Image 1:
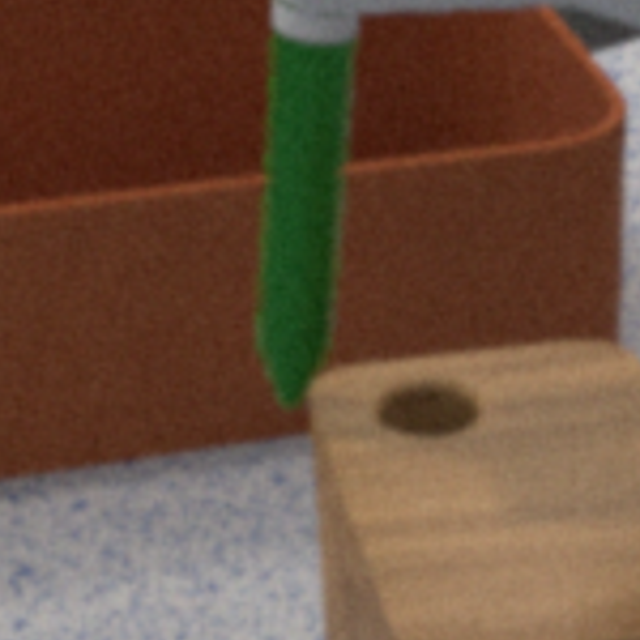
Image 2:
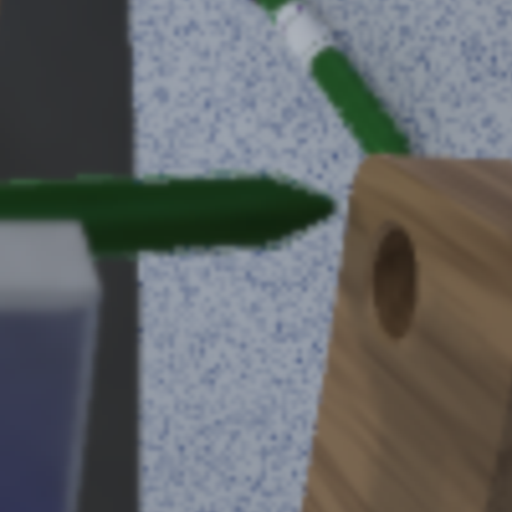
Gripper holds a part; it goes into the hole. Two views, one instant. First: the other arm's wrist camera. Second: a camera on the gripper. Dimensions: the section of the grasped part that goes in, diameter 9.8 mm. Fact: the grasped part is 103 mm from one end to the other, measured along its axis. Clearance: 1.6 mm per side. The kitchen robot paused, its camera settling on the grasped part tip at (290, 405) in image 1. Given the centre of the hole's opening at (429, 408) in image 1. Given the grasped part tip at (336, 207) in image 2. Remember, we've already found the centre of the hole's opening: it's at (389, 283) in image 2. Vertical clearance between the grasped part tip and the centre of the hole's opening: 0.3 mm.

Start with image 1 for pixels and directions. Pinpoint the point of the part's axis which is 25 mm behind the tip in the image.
(301, 229)
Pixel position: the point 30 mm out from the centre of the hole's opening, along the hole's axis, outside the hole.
(423, 192)
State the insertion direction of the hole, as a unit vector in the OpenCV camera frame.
[-0.02, 0.78, 0.63]
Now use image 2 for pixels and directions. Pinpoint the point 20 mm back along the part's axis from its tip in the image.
(192, 213)
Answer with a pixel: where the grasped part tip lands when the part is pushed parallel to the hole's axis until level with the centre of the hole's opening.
(338, 207)
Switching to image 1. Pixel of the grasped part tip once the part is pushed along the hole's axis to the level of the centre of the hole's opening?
(290, 407)
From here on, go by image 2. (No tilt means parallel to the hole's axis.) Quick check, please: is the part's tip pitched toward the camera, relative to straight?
No
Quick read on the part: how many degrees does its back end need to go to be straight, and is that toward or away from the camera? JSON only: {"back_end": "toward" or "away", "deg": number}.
{"back_end": "away", "deg": 6}
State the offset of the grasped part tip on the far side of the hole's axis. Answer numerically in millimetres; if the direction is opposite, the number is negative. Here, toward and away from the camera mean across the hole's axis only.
16
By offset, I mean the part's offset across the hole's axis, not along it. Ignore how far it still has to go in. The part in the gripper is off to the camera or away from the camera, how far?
Away from the camera, 16 mm.
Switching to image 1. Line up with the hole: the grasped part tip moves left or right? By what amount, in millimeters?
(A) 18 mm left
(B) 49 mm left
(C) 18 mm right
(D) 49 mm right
C
